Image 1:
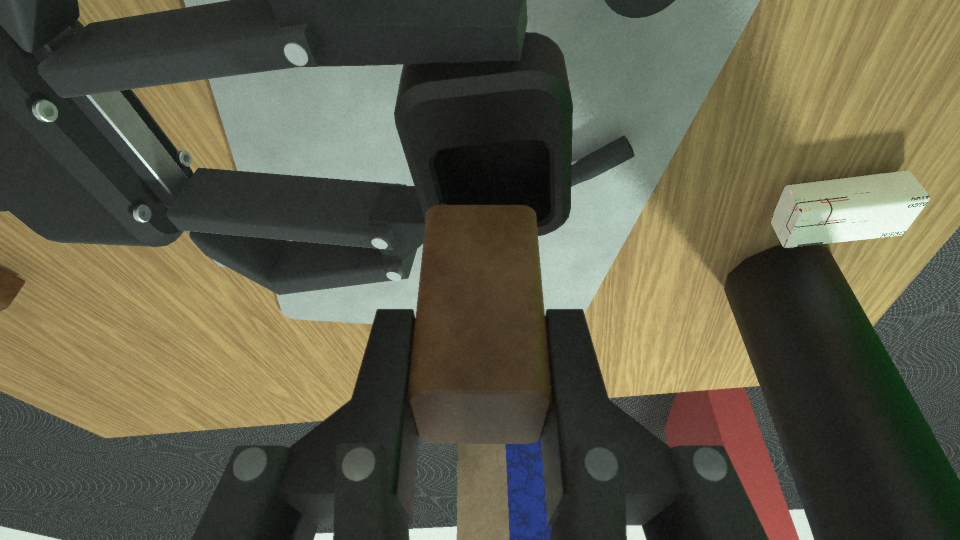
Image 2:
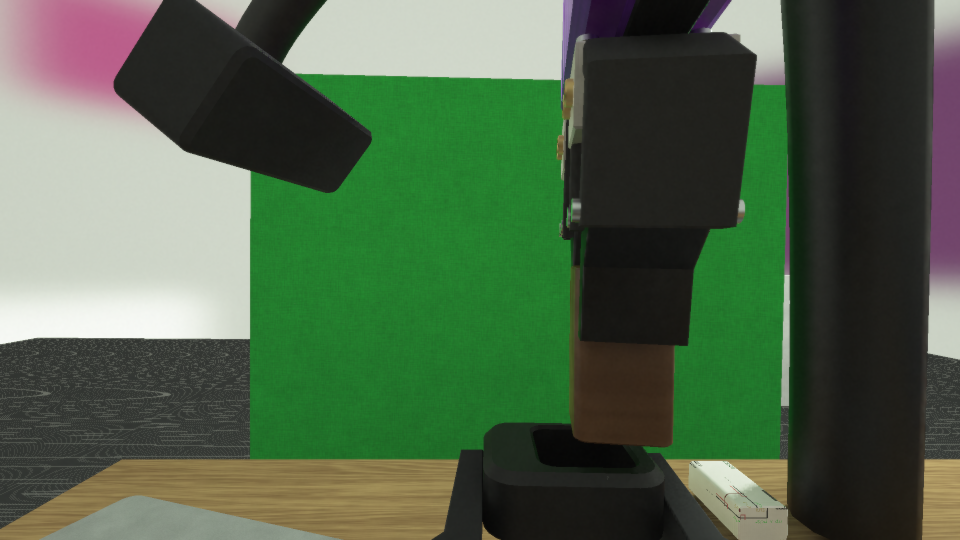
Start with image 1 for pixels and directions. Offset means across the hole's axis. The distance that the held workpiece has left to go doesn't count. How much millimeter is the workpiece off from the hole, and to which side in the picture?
3.3 mm to the left
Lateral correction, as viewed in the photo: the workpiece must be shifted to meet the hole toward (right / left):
Right
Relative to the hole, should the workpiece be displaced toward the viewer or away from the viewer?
Toward the viewer
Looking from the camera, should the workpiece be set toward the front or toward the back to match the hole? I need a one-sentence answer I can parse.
It should be set toward the front.
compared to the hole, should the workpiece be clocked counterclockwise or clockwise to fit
counterclockwise
